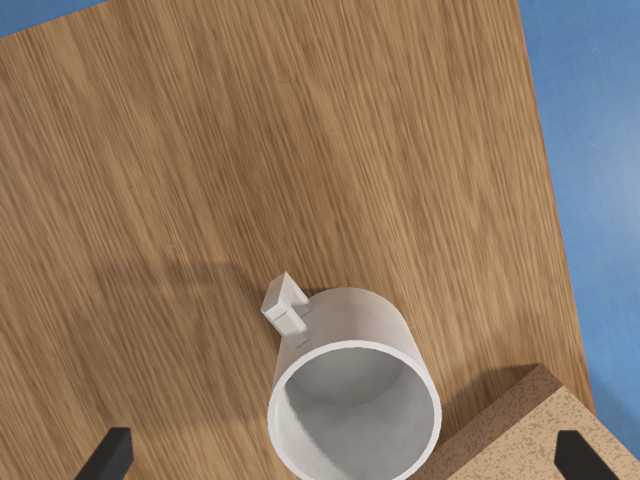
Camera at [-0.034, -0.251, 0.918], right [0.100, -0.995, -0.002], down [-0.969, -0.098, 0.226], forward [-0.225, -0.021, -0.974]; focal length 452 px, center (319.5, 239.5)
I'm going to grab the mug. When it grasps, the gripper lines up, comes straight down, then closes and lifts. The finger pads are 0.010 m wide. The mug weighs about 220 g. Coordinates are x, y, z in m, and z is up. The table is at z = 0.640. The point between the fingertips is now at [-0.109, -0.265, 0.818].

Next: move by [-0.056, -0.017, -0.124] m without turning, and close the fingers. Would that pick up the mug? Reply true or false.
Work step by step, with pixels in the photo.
Open fingertips: [255, 383] and [448, 384]
Their height above the table: 0.054 m
Way in: clear.
The fingers overlap it by 0.023 m from their tips.
Width at the pads: 0.086 m
Once gripped, the pads press on it head-on.
Weight: about 220 g
Center of mass: [343, 366], 0.002 m horizontally from the middle of where it's gripped
The pads can hold that.
Answer: true
